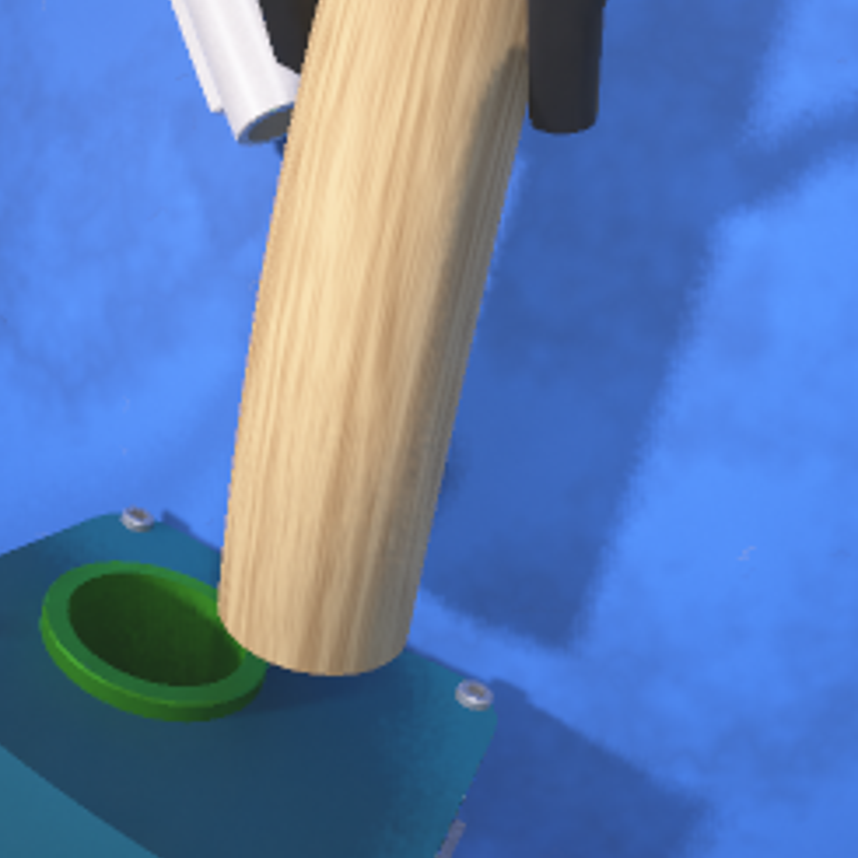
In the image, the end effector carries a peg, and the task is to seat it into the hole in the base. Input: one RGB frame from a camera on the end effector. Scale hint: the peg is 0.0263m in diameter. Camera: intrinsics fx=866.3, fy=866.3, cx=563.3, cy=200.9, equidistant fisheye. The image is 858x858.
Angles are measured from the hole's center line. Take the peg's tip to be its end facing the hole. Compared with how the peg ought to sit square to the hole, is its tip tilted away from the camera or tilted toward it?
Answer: Away from the camera

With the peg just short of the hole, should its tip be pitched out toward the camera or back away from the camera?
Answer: Out toward the camera

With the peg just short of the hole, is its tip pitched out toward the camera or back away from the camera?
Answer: Back away from the camera

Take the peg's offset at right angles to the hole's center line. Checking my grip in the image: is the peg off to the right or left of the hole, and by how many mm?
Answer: Right, 20.7 mm

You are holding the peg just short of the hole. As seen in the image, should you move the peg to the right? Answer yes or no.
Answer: No

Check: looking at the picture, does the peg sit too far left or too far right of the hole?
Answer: Too far right

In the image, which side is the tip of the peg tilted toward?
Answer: Right
